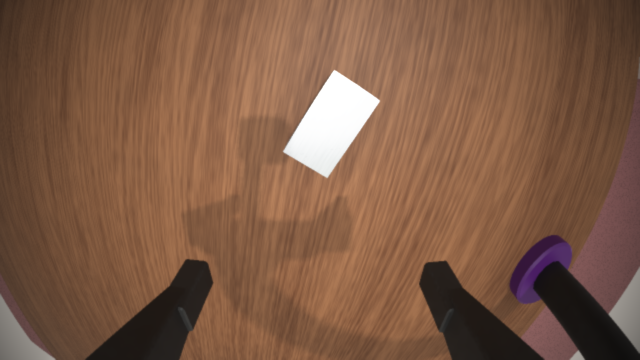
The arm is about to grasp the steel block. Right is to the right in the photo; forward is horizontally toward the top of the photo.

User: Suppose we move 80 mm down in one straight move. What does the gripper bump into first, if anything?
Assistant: Nothing

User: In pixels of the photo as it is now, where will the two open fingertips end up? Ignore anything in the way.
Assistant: [257, 182] and [375, 183]

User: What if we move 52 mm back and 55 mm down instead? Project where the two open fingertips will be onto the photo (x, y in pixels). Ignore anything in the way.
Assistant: [259, 279] and [375, 280]
